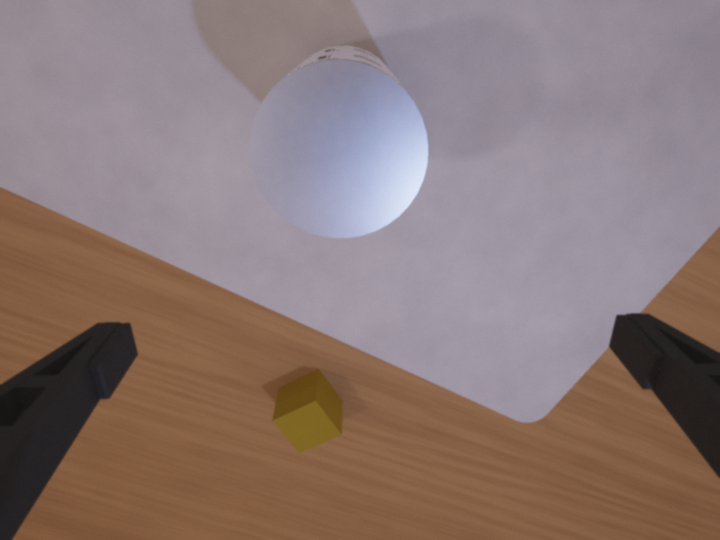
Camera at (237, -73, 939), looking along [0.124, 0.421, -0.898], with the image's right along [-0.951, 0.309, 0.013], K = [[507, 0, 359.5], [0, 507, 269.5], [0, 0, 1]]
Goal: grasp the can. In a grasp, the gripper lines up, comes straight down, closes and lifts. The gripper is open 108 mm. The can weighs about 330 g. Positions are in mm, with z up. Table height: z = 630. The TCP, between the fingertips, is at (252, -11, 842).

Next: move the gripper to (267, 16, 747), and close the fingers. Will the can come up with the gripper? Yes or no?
No

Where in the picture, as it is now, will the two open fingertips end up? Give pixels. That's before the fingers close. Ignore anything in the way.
(222, 270) and (478, 266)

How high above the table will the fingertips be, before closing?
117 mm

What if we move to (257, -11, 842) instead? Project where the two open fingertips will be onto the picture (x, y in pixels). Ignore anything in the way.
(115, 344) and (588, 336)
